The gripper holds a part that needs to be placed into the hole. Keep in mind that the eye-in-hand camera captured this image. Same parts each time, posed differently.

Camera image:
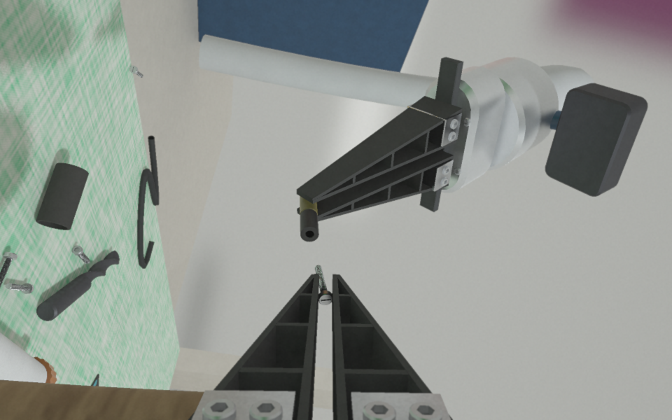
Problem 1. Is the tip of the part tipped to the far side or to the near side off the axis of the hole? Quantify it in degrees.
Far side, 5°
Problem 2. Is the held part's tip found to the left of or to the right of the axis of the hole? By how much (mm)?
Right, 2.9 mm
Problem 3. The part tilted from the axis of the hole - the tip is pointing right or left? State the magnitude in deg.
Left, 6°
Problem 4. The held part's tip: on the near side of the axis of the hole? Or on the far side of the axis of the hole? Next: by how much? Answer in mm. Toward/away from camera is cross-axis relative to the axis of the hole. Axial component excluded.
Far side, 1.9 mm
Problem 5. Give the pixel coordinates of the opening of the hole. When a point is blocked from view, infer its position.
(309, 234)
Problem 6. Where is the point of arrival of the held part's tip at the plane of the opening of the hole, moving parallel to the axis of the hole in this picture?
(316, 237)

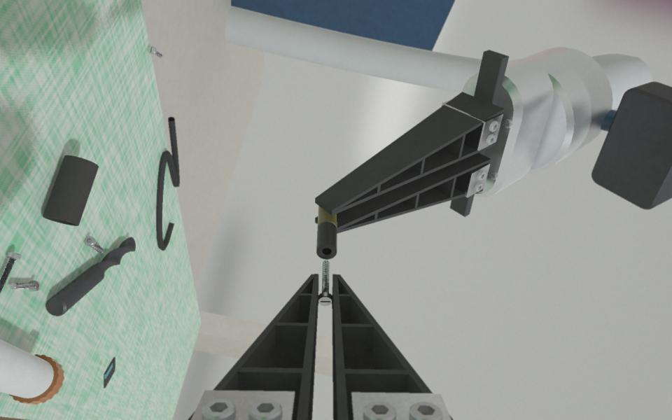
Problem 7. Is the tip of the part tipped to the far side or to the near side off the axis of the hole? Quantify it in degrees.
0°
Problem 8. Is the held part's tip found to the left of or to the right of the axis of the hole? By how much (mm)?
Left, 0.2 mm
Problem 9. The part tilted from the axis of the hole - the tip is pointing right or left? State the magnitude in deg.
0°
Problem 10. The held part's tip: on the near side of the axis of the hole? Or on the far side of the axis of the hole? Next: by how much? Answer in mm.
Far side, 4.8 mm
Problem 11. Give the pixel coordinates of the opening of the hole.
(326, 251)
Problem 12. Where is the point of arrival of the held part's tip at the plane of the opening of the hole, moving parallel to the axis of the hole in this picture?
(326, 260)

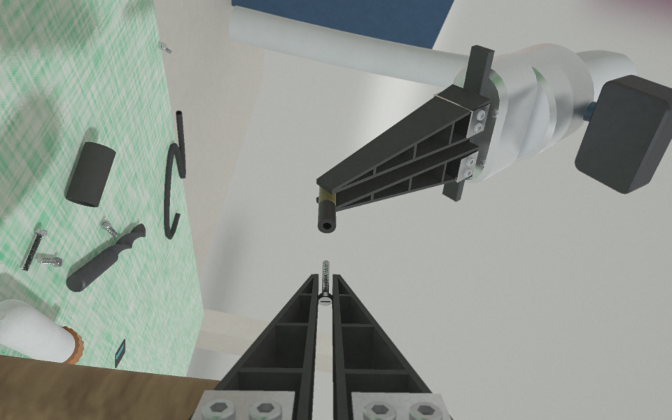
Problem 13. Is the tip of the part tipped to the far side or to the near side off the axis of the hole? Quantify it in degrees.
0°
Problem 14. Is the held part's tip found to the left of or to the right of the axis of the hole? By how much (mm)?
0.0 mm
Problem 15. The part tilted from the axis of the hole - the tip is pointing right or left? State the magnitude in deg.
0°
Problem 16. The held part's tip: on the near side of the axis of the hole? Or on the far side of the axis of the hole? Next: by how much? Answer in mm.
0.0 mm
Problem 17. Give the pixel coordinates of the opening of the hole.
(326, 226)
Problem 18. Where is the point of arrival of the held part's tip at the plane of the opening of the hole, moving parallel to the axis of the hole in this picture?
(326, 226)

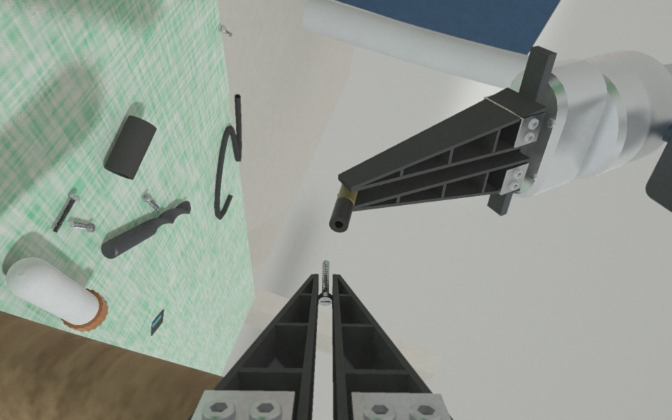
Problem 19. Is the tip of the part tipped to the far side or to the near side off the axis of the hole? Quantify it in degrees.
Far side, 3°
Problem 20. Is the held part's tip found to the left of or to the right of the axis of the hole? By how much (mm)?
Left, 0.5 mm
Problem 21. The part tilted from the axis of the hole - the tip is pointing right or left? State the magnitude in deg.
Left, 11°
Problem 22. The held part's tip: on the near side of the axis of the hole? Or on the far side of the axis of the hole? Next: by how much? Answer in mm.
Far side, 7.8 mm
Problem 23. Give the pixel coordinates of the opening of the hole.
(338, 225)
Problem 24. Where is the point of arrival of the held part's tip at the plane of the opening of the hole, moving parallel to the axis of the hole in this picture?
(333, 237)
